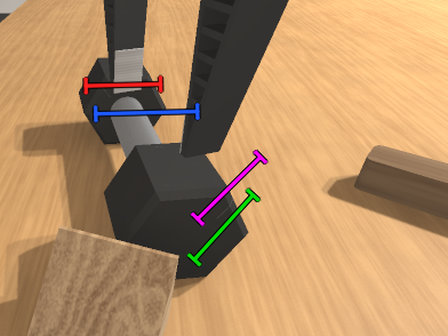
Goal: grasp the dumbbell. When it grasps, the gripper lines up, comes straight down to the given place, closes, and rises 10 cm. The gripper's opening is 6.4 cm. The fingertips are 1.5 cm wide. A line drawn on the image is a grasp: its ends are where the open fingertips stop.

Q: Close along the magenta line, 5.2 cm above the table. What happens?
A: It slips out of the fingers as they lift.
